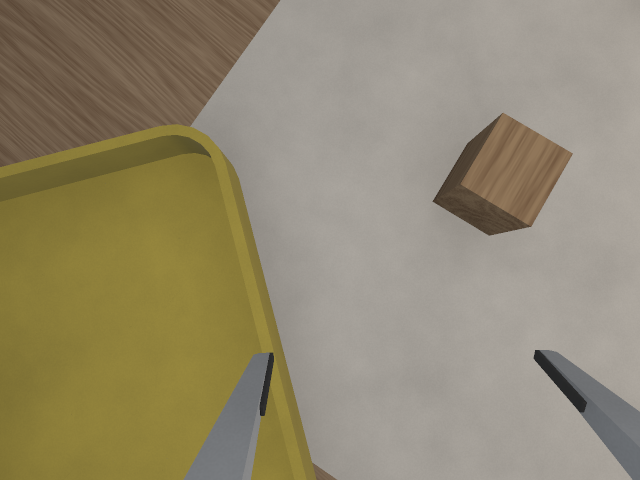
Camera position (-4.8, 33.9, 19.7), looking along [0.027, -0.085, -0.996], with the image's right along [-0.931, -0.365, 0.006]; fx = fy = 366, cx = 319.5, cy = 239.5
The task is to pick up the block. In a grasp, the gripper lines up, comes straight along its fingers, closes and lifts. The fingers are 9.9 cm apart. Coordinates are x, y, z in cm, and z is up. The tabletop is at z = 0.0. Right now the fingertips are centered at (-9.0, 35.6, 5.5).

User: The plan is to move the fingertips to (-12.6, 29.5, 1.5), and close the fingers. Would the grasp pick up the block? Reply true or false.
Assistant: false
